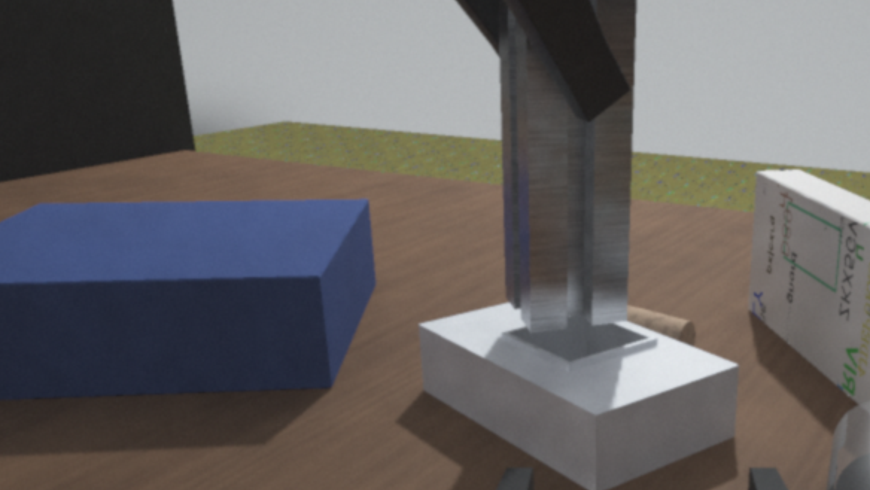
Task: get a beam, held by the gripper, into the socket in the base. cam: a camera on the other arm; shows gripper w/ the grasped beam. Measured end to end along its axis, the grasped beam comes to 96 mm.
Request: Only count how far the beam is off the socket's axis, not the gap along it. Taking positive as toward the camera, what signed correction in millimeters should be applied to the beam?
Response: +5.8 mm
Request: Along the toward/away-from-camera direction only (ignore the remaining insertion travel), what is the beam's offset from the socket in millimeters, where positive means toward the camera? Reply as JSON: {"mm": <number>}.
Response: {"mm": -5.8}
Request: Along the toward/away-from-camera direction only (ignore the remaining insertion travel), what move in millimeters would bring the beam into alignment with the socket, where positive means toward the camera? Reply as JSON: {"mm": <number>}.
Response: {"mm": 5.8}
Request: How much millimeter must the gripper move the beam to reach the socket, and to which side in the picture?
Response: 4.3 mm to the right
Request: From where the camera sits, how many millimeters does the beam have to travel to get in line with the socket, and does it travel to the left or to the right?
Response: 4.3 mm, to the right
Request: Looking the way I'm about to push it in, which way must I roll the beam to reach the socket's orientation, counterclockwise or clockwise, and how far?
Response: Counterclockwise, 20°.
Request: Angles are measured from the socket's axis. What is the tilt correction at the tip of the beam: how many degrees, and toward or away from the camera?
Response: 3° toward the camera
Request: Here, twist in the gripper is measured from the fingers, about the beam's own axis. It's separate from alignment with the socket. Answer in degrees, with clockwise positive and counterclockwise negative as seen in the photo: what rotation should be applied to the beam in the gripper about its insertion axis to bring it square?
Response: -5°
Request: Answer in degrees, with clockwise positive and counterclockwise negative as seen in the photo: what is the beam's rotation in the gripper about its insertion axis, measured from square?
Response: +5°
